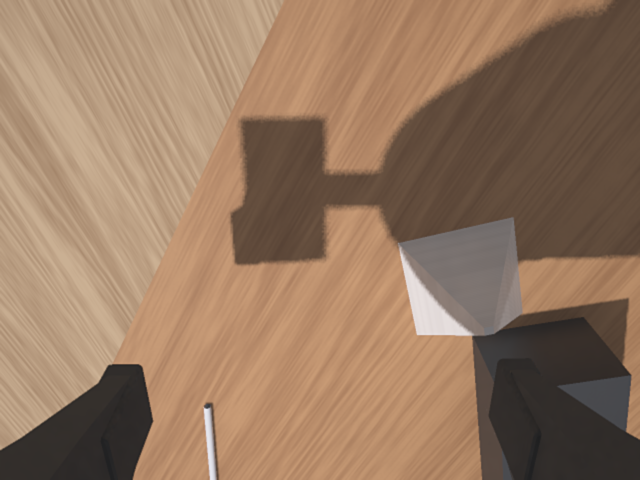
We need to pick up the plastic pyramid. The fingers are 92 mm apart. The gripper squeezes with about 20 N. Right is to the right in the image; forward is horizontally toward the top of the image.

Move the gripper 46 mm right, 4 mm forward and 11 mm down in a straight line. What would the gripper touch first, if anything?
Nothing
